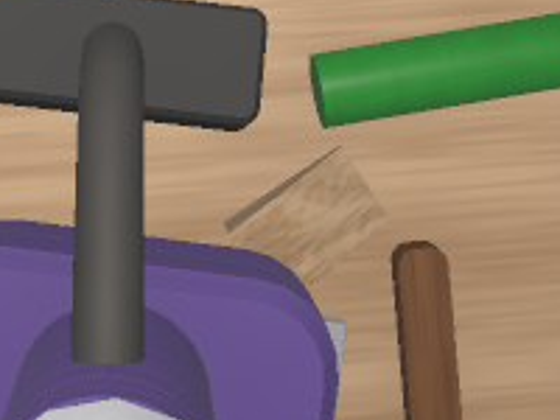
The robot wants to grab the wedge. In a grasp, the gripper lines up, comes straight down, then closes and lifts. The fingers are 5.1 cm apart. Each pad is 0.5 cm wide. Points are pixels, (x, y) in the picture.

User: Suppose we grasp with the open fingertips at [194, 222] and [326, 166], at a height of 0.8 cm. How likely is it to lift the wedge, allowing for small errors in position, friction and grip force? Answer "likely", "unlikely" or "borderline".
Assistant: unlikely
